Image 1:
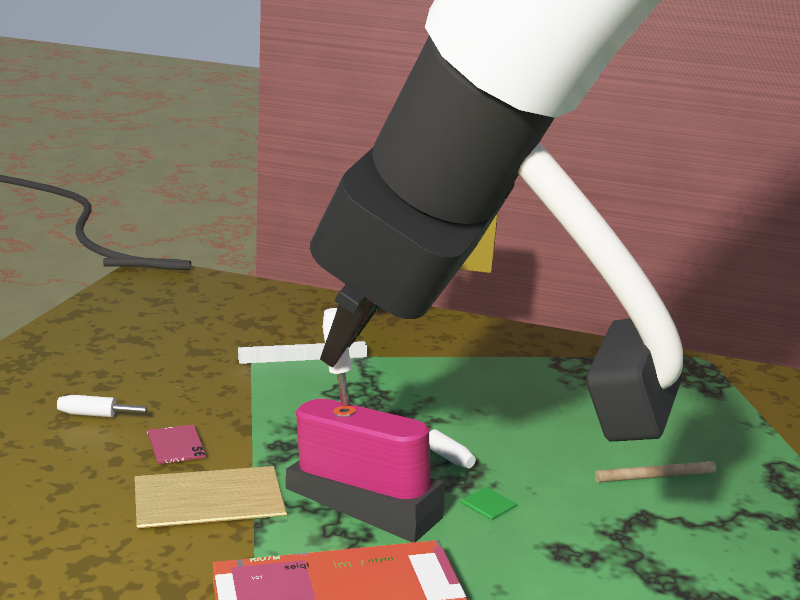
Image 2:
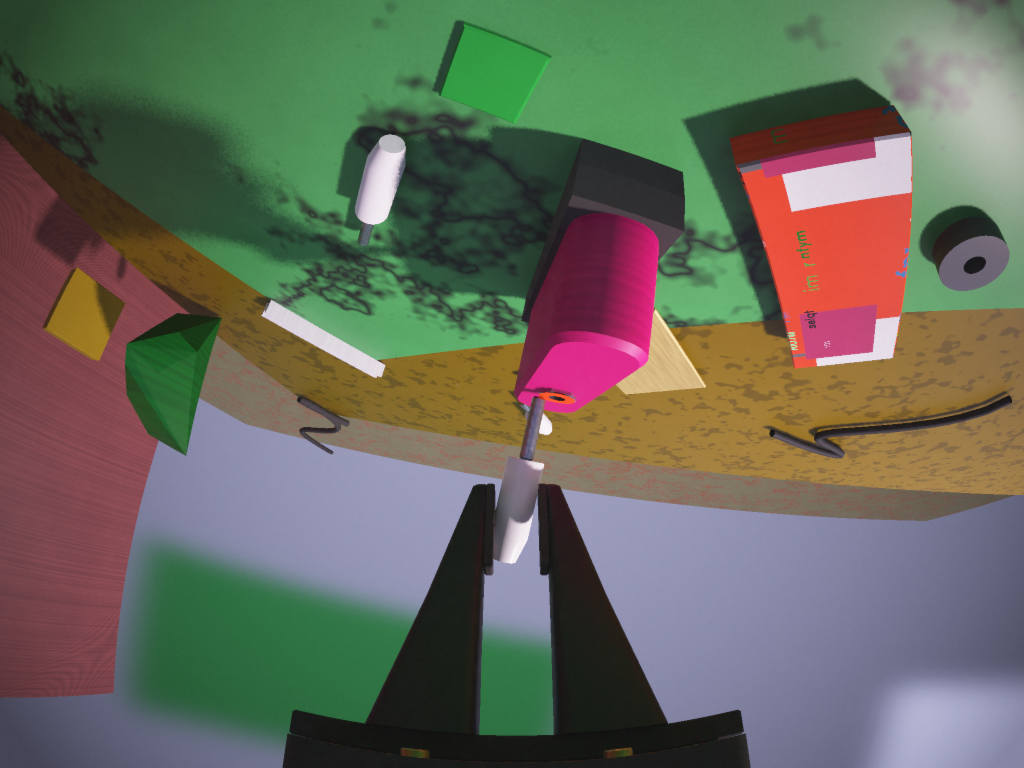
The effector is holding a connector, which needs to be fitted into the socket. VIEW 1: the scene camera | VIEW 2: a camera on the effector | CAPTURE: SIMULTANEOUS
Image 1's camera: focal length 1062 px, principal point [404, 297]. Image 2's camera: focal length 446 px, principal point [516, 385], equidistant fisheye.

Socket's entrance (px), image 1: [344, 410]
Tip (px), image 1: [345, 405]
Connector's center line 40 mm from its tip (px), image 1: [333, 324]
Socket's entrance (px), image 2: [556, 398]
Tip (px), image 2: [539, 397]
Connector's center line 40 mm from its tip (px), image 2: [508, 536]
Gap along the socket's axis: 0.3 mm
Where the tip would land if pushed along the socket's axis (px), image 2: [539, 396]
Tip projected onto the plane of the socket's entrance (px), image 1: [345, 405]

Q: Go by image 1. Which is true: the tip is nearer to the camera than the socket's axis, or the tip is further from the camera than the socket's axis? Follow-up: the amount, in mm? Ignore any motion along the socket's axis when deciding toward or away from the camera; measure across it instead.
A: Further, 5.1 mm

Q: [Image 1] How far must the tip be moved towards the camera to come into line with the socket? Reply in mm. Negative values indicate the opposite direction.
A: +5.1

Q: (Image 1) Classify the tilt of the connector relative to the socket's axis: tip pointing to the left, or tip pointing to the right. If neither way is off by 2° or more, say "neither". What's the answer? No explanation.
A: Right

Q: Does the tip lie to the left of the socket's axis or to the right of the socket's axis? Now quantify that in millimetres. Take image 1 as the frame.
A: Right, 0.7 mm

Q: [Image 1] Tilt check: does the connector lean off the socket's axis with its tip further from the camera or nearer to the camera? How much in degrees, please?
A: Nearer, 3°
